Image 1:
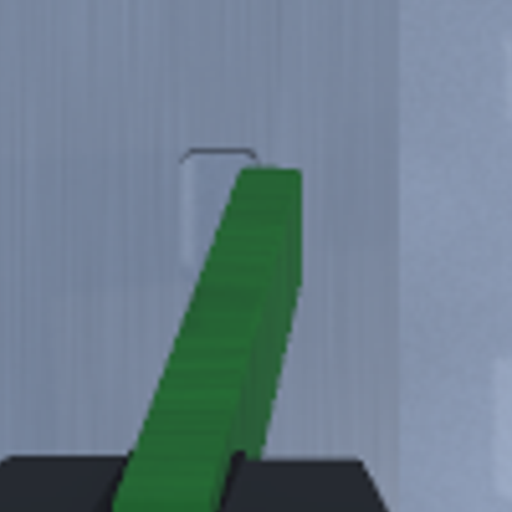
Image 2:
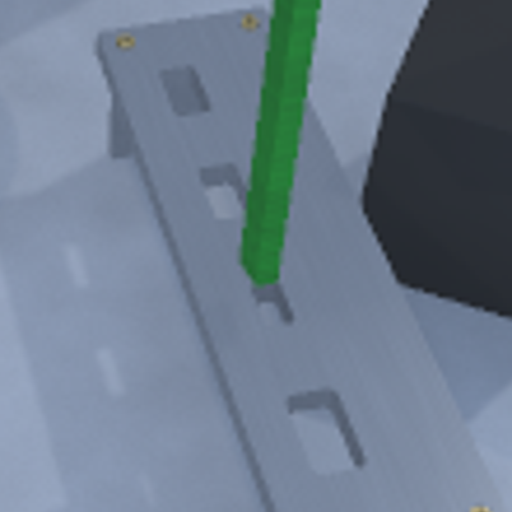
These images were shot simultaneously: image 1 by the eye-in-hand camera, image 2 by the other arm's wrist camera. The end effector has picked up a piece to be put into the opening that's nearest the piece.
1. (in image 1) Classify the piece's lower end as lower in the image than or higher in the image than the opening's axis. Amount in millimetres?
Lower, 1.5 mm

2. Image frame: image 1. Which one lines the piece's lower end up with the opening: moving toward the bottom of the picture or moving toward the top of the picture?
Up

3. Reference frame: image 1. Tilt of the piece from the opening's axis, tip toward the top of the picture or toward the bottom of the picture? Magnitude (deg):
Up, 16°

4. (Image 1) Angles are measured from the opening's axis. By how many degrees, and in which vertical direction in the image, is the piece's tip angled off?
16° up

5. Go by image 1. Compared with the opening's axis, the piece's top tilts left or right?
Left

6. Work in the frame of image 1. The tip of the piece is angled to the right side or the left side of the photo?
It is angled to the right side.
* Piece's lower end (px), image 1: (270, 228)
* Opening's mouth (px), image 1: (220, 216)
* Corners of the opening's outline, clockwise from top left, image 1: (182, 147), (258, 148), (258, 285), (181, 285)
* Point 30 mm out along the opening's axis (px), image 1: (227, 190)
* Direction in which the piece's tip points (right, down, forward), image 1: [0.00, -0.20, 0.98]
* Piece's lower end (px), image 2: (257, 271)
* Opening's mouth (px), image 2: (272, 303)
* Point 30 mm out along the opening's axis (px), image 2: (293, 196)
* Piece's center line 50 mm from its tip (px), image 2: (293, 21)
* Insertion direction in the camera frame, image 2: [0.00, 0.54, 0.84]
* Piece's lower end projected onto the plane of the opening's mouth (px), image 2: (252, 301)
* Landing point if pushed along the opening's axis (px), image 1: (266, 235)
